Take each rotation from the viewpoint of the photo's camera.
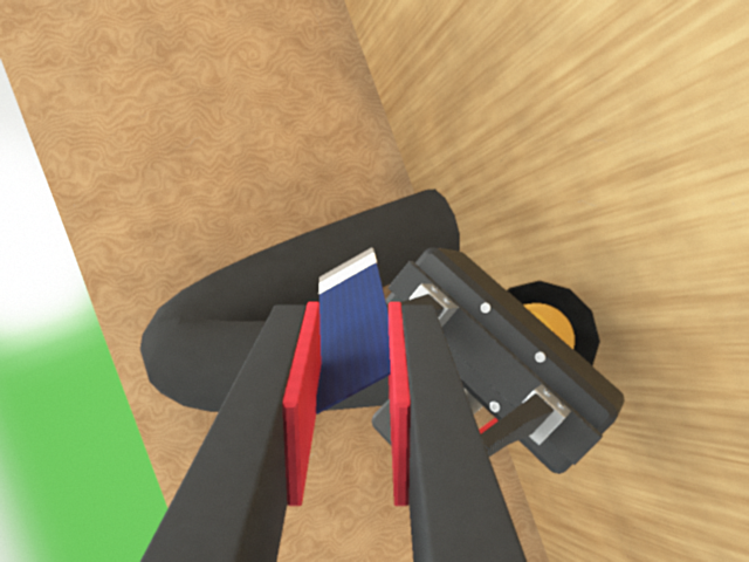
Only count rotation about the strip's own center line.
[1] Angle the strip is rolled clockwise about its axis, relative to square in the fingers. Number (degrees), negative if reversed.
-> -30
